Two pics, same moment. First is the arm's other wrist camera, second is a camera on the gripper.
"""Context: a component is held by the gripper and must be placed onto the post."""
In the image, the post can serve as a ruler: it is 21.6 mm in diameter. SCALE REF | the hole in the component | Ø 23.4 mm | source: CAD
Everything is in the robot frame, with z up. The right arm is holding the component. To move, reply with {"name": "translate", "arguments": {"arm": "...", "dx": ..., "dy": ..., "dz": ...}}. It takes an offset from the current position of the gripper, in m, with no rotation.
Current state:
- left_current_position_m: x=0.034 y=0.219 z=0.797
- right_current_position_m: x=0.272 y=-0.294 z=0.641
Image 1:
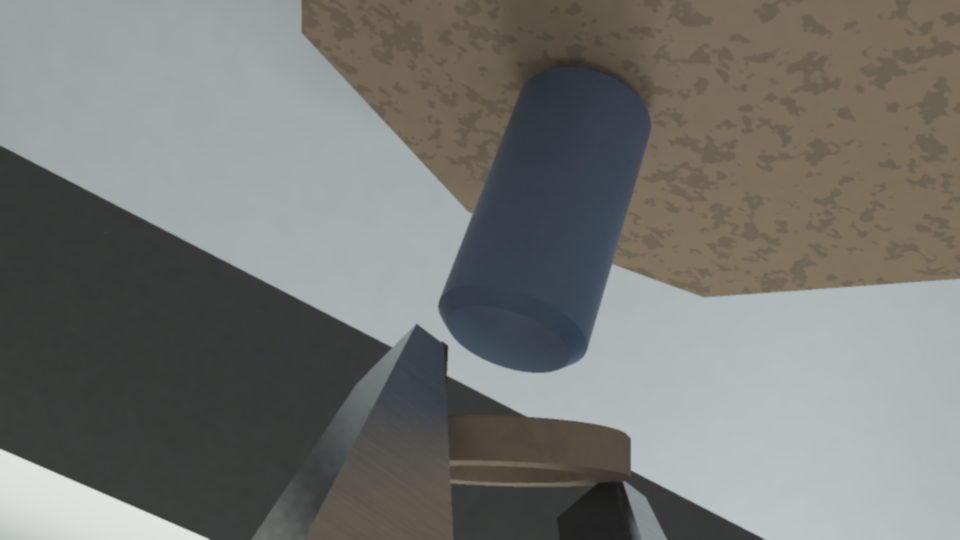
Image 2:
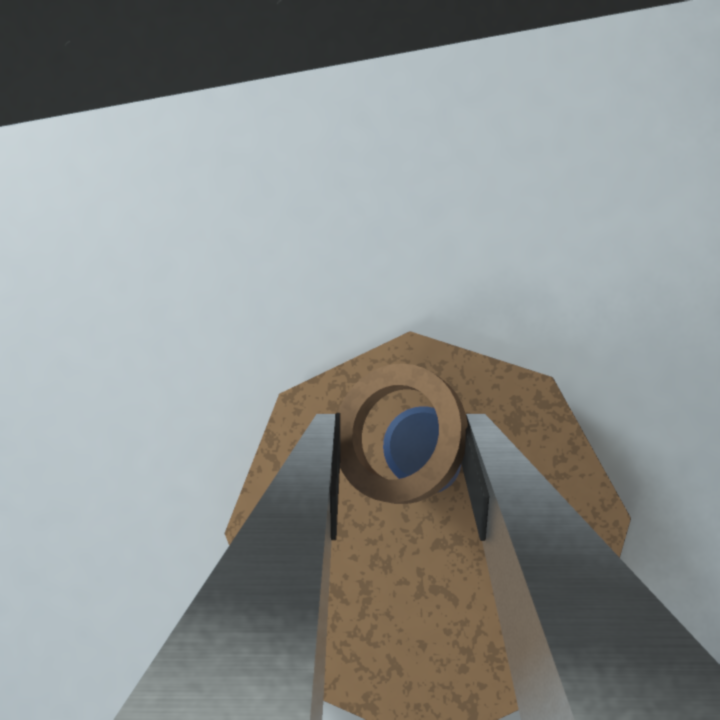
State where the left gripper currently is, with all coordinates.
x=0.034 y=0.219 z=0.797
